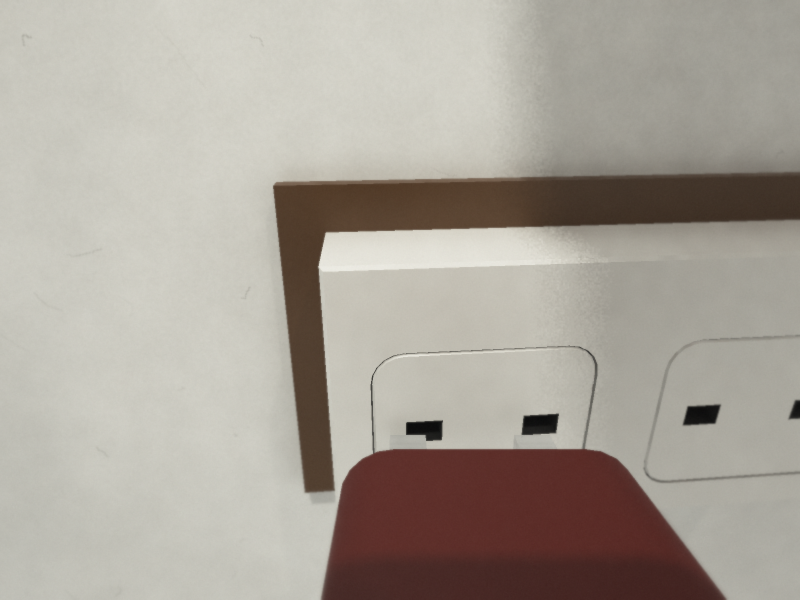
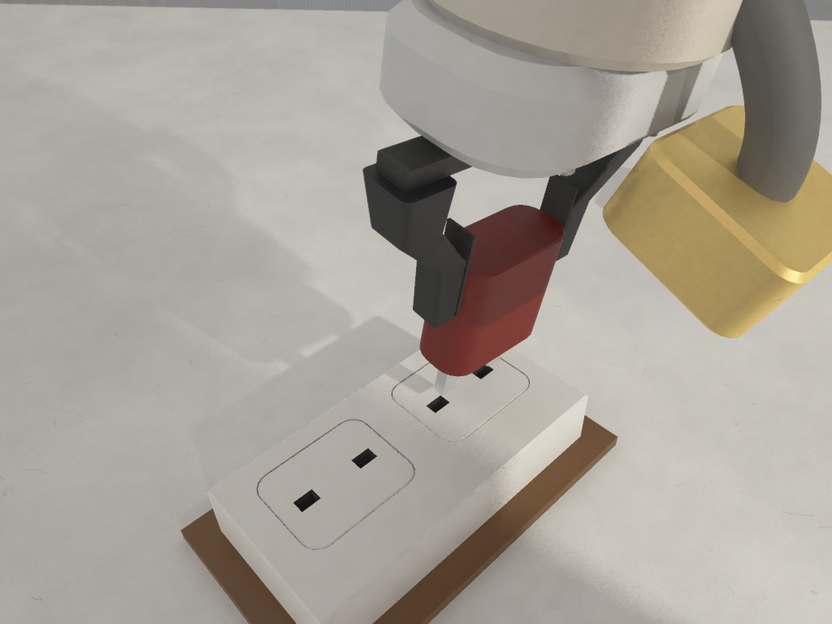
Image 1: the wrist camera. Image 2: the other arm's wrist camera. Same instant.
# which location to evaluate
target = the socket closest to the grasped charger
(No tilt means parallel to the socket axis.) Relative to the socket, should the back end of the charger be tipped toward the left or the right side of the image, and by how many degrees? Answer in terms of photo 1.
Toward the right side, 2.0 degrees
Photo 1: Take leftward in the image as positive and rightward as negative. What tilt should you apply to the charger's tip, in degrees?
2.0°
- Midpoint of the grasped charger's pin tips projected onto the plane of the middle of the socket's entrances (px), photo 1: (464, 430)
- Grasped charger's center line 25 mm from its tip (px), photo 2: (481, 321)
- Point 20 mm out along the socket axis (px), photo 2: (461, 344)
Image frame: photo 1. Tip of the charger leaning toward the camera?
No
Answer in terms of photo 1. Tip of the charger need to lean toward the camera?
Yes
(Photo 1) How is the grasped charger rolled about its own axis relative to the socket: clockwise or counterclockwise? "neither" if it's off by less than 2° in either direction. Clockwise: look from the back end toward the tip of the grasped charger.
neither
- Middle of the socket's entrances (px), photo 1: (482, 427)
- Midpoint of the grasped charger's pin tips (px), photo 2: (467, 374)
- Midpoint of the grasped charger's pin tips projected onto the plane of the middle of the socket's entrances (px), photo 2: (467, 381)
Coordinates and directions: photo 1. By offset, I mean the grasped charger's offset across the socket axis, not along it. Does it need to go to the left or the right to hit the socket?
right
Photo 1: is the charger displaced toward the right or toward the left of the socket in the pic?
toward the left
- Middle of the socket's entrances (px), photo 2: (460, 387)
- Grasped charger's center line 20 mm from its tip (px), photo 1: (488, 519)
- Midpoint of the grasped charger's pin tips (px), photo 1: (468, 443)
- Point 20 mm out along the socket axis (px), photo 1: (514, 511)
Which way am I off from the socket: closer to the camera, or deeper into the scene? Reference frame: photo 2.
Deeper into the scene.
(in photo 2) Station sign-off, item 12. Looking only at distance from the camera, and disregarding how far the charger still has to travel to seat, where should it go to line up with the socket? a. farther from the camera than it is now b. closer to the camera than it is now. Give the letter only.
b
